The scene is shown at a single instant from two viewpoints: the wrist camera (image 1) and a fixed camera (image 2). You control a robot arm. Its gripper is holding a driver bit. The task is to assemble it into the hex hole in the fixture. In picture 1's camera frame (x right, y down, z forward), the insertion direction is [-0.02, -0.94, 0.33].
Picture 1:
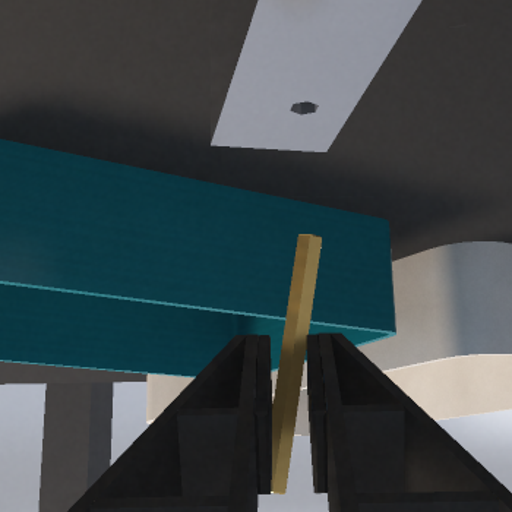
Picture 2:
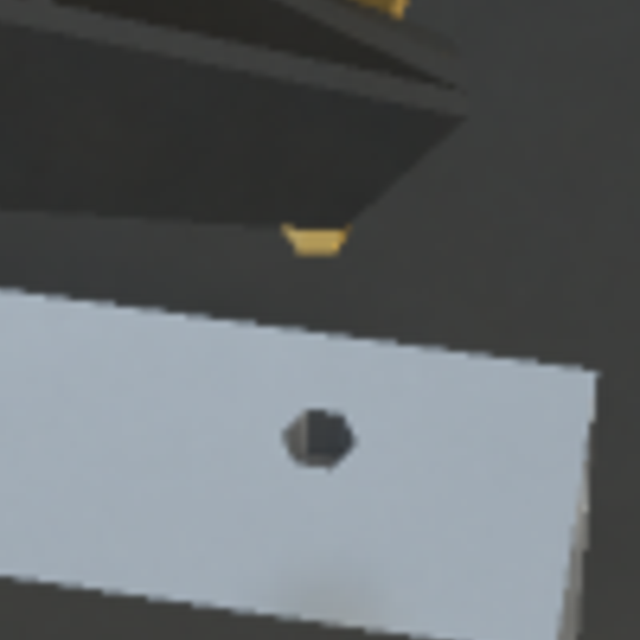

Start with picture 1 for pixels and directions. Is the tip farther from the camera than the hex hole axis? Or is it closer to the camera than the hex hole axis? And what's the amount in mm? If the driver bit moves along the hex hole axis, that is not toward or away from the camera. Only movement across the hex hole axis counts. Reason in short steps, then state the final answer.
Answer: Picture 1: tip at (310, 236), hex hole at (304, 108)
Picture 2: tip at (315, 227), hex hole at (318, 438)
Let g be the gap along the axis, d the offset away from picture 1's camera, and s the offset to the right in picture 1
s ≈ 0.2 mm
In picture 1 it looks 20.3 mm out along the axis: 0.9 g + 0.45 d = 20.3
In picture 2 it looks 0.1 mm across the axis (right is positive): 1.0 d - 0.06 s = 0.1
Solving: g = 22.5 mm, d = 0.1 mm
=> 0.1 mm farther
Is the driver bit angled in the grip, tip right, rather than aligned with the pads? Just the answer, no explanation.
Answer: Yes
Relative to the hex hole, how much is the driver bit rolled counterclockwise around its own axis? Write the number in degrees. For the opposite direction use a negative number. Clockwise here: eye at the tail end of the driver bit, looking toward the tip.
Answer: 13
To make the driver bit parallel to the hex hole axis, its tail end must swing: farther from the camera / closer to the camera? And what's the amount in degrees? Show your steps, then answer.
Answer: If it were straight, the driver bit would be seen about 72° from end-on
It's seen about 78° from end-on
Its tail end leans 78 - 72 = 6° farther from the camera, so its tip points closer to the camera
=> 6° closer
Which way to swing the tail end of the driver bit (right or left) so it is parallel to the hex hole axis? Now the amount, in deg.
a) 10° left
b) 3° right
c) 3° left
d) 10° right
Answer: d
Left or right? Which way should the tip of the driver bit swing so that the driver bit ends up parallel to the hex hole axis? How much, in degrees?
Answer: 10° left
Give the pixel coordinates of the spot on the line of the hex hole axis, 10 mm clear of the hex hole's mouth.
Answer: (306, 163)
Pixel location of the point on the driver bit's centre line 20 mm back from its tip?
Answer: (292, 361)
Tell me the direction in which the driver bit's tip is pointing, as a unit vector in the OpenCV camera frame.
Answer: [0.15, -0.96, 0.22]
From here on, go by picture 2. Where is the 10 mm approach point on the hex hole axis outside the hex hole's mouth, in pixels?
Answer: (316, 350)
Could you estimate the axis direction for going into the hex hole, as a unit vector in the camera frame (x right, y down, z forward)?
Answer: [0.01, 0.68, 0.74]
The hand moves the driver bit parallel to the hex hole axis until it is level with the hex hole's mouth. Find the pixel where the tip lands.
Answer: (320, 436)
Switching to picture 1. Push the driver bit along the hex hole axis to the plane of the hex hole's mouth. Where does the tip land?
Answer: (305, 108)
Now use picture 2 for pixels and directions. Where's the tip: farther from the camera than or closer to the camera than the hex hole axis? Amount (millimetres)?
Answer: 0.2 mm farther
